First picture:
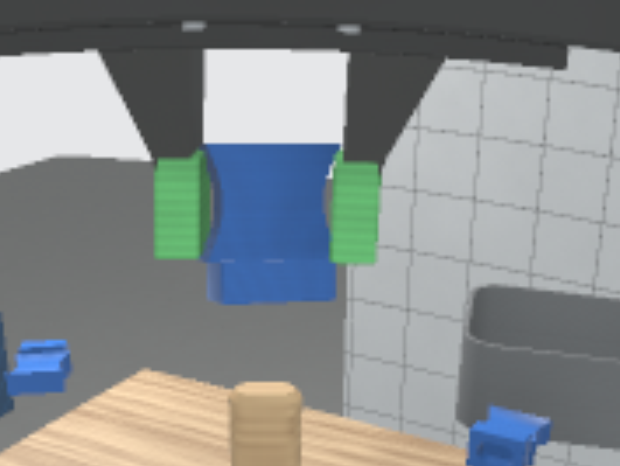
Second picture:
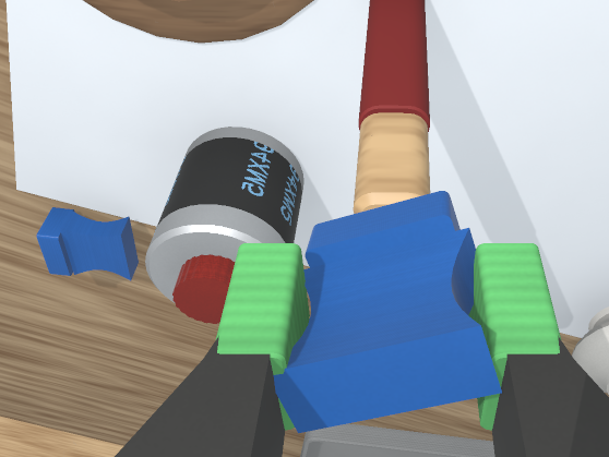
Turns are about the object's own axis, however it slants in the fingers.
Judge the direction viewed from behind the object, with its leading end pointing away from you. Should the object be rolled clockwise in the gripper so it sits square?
Yes

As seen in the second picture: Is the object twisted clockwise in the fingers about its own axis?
No
